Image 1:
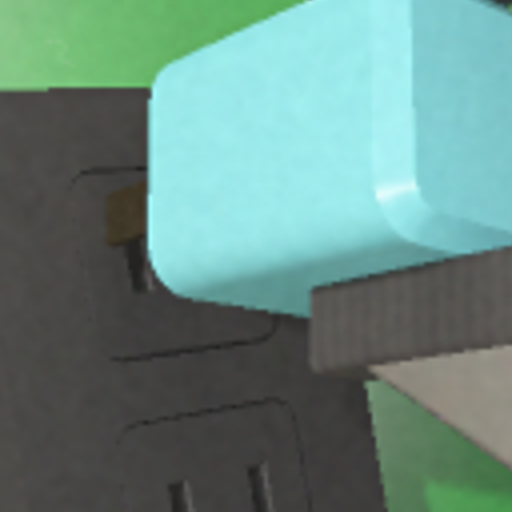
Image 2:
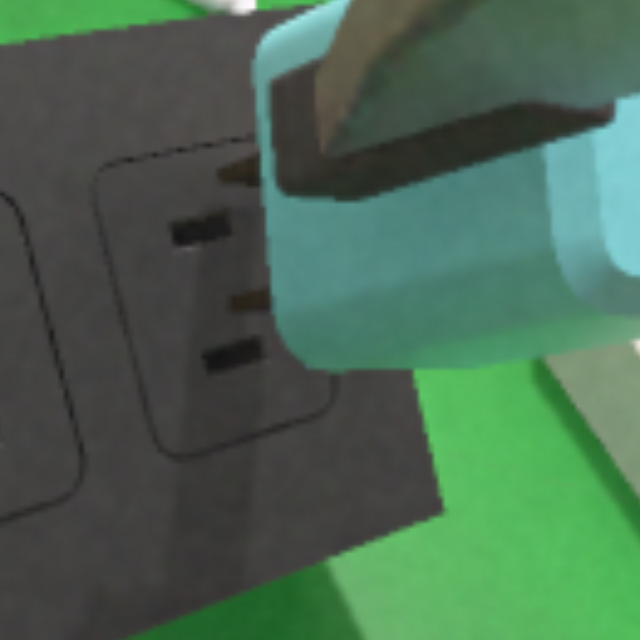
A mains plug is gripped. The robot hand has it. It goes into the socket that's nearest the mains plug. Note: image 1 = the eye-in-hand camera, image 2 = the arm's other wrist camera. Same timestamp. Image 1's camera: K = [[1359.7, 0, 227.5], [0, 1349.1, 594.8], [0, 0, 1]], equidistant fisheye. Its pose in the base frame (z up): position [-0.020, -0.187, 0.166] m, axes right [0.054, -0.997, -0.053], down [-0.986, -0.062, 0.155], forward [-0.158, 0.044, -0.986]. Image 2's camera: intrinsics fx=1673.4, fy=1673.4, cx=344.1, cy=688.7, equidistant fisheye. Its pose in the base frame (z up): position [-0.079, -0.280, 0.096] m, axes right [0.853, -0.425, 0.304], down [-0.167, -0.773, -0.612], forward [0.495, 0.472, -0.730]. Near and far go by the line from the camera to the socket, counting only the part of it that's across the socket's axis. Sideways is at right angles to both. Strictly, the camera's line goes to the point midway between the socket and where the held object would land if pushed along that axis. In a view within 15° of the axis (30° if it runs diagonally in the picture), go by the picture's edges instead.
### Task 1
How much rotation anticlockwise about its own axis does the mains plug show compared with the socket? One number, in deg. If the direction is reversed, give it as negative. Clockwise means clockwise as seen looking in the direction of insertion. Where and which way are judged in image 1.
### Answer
-13
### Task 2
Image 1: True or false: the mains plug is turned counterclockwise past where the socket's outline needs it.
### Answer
False
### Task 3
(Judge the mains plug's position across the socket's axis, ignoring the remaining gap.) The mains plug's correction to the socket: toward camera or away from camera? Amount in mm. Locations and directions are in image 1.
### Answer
Away from camera, 3.5 mm.
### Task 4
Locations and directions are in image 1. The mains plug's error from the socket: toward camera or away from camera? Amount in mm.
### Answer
Toward camera, 3.5 mm.
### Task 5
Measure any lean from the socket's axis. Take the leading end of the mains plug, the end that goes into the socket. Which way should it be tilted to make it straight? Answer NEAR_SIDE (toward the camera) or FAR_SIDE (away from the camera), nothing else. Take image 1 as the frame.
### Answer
NEAR_SIDE
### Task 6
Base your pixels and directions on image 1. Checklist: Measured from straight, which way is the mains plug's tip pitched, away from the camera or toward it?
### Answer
The tip is pitched 2° away from the camera.
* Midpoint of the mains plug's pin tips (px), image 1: (154, 229)
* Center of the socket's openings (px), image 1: (179, 258)
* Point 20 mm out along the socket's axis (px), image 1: (289, 225)
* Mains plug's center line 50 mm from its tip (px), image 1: (467, 133)
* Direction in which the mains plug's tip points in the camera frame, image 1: [-0.62, -0.02, 0.79]
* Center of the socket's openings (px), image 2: (220, 293)
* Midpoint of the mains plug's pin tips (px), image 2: (247, 242)
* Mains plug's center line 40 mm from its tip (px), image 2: (539, 151)
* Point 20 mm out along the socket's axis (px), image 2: (353, 262)
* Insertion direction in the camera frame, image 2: [-0.64, -0.05, 0.77]
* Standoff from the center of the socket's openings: 0.0015 m
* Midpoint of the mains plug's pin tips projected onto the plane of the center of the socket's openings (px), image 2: (238, 244)
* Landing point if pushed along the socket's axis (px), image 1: (147, 231)
